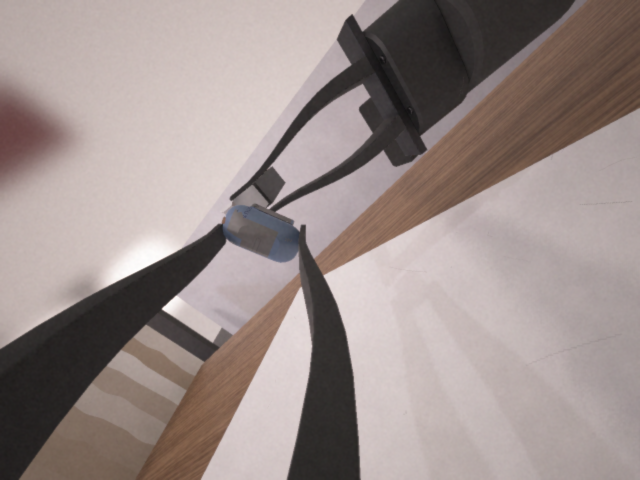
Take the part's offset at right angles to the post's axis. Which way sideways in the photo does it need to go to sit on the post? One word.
left
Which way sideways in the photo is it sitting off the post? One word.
right
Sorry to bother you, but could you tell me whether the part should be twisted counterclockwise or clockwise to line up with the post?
Clockwise
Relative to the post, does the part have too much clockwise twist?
No.
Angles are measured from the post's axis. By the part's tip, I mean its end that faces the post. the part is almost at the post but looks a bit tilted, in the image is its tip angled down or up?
its tip is angled down.
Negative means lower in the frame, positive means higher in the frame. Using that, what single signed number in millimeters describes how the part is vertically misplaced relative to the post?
-3.0 mm
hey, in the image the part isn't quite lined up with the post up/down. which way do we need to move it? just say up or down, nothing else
up
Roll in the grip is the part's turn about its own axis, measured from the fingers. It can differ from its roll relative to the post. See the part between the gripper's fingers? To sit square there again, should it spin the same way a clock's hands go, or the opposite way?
It should spin the opposite way to a clock's hands, by 24°.
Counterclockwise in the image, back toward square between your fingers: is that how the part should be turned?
Yes
